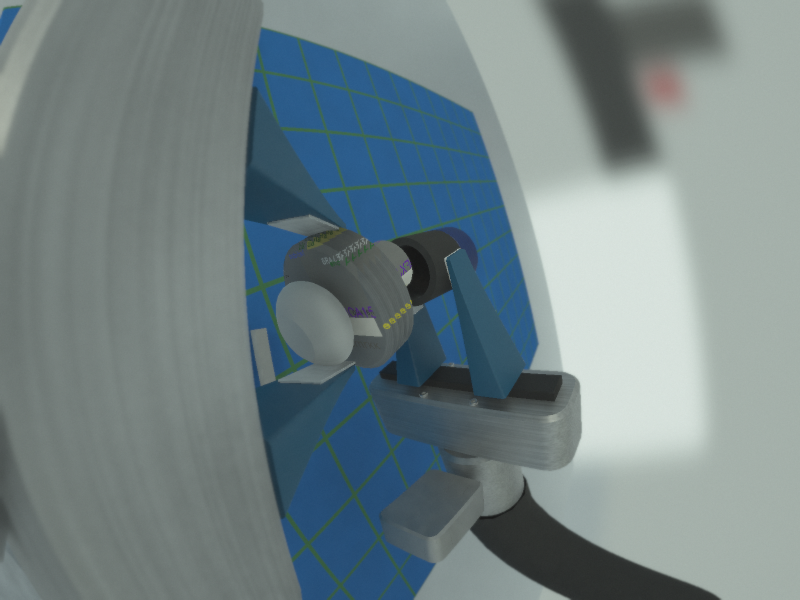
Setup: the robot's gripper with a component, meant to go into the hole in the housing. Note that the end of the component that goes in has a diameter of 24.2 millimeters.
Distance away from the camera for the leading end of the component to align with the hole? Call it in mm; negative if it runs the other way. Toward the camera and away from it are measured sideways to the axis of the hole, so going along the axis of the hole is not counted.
4.0

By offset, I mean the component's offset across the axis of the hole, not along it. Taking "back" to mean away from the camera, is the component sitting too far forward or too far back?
too far forward

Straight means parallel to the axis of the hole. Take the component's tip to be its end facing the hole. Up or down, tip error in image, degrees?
Up 14°
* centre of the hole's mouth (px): (406, 272)
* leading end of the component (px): (390, 264)
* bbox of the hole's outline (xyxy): [385, 244, 429, 299]
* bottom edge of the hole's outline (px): (415, 298)
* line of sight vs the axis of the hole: 41 degrees
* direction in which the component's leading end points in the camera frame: [0.56, -0.52, 0.64]
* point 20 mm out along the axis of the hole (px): (378, 283)

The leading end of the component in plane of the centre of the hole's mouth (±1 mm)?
no
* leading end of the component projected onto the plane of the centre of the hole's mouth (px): (408, 258)
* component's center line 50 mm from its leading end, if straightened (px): (296, 295)
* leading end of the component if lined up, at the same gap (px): (388, 279)
